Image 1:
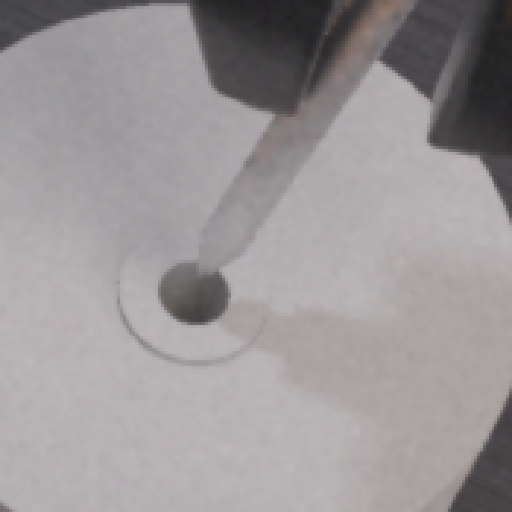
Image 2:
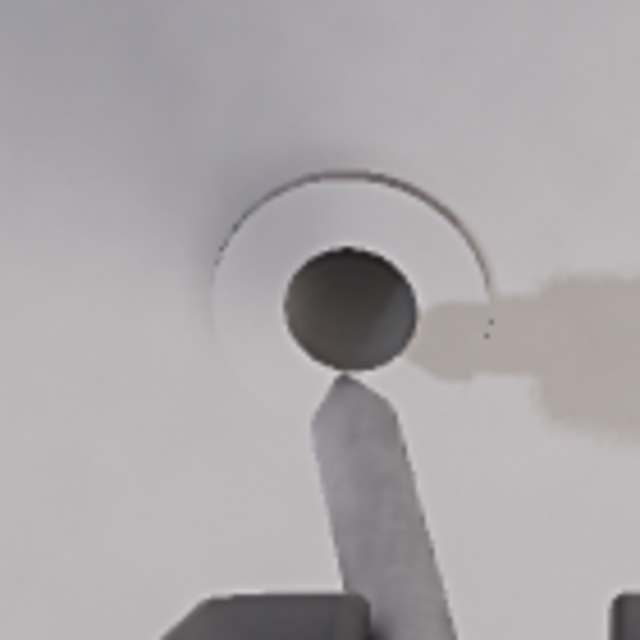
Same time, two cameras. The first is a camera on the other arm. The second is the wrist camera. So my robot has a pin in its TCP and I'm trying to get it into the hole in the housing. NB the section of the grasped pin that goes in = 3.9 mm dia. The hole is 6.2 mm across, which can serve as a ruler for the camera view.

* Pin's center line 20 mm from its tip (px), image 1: (286, 144)
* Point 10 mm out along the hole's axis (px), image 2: (329, 400)
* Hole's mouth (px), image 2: (351, 310)
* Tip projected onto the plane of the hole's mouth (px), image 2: (352, 336)
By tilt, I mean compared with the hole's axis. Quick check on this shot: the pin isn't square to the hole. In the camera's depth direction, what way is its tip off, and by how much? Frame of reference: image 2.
Away from the camera, 3.7°
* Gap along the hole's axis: 5 mm
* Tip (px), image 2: (342, 378)
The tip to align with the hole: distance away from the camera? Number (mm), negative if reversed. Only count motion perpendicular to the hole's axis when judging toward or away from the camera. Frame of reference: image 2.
-1
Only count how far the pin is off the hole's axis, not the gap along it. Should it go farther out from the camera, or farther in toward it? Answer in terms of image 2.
Farther in toward the camera, 1 mm.
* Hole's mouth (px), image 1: (194, 293)
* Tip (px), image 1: (199, 276)
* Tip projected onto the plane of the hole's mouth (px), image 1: (192, 306)
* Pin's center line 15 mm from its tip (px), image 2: (376, 517)
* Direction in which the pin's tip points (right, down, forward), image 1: [-0.23, 0.34, 0.91]
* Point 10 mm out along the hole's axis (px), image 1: (211, 228)
